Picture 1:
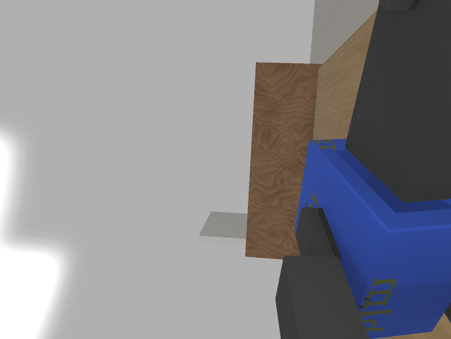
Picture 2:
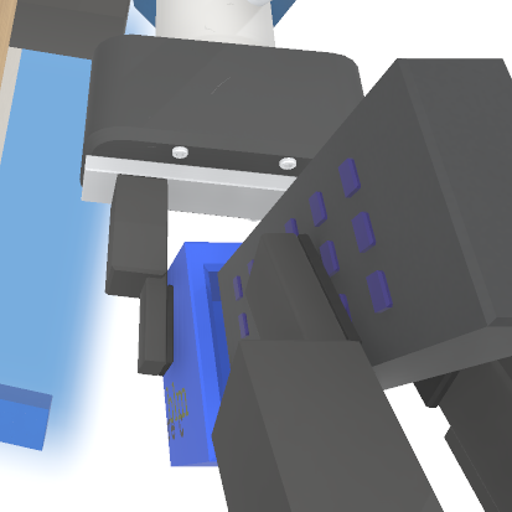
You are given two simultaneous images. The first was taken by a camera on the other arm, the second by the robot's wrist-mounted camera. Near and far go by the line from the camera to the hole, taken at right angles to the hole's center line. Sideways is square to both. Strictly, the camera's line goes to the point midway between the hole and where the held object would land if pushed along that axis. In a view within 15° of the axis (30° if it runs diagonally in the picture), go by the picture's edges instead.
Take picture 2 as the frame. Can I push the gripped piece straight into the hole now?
Yes. It's lined up and straight, so slide it straight in.
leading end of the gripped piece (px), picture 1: [388, 171]
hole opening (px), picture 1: [386, 170]
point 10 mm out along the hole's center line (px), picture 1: [395, 143]
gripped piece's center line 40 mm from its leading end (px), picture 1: [434, 36]
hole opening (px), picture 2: [254, 343]
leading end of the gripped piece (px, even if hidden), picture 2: [253, 340]
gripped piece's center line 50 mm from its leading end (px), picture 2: [335, 285]
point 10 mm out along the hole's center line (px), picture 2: [267, 334]
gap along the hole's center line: 0.0002 m
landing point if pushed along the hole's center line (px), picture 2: [252, 340]
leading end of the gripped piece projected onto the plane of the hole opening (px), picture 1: [388, 171]

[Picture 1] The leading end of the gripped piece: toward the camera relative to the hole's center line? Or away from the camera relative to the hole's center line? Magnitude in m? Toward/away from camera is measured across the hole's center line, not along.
toward, 0.0003 m
